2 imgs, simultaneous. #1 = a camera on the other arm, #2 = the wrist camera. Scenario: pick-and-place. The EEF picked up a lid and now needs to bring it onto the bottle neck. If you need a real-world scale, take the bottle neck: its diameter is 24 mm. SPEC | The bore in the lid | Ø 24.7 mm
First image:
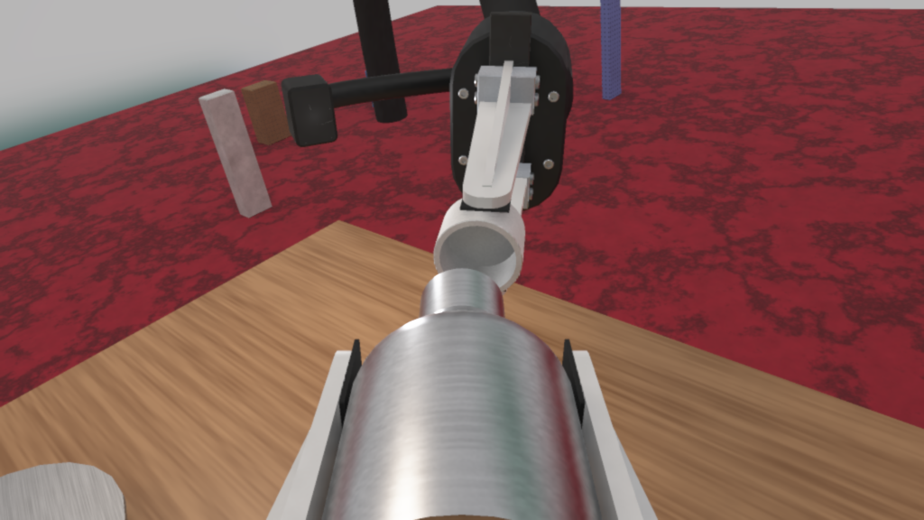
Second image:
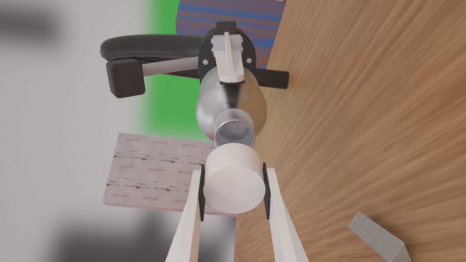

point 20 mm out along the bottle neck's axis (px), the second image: [237, 155]
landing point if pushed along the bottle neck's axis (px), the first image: [479, 297]

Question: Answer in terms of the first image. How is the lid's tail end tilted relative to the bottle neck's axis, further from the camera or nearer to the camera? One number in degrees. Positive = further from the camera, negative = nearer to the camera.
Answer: -2

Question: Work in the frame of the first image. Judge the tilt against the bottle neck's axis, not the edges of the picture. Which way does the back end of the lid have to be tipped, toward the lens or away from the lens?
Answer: Away from the lens

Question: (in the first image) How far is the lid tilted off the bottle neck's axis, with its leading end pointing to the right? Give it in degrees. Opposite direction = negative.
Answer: -7

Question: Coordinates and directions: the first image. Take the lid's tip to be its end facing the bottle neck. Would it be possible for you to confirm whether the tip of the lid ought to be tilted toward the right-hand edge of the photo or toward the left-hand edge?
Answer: It ought to be tilted toward the right-hand edge.
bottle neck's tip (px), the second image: [235, 139]

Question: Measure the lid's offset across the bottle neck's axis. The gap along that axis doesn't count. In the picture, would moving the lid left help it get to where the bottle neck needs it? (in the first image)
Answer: Yes
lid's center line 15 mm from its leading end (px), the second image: [234, 185]
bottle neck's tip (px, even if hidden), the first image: [461, 303]
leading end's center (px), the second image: [233, 166]
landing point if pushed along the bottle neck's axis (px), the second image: [231, 147]
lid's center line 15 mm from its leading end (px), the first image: [482, 237]
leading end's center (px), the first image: [477, 260]

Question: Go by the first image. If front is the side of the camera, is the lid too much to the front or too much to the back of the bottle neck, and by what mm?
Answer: Too much to the front, 1.9 mm.

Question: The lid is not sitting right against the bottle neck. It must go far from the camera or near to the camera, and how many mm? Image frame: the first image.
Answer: Far from the camera, by 1.9 mm.
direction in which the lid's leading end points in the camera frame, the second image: [-0.01, -0.51, 0.86]
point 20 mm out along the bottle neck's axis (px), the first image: [461, 269]

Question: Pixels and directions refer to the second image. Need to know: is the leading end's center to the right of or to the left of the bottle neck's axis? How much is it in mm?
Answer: left, 2.3 mm

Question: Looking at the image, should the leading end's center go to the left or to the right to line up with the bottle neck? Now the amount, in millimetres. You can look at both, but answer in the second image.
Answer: right, 2.3 mm

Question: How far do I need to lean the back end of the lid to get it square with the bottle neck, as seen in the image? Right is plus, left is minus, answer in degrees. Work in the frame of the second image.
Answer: 2°

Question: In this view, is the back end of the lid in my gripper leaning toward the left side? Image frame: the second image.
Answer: Yes

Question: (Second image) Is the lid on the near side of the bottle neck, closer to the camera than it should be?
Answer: No

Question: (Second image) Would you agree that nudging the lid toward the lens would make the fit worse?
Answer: No
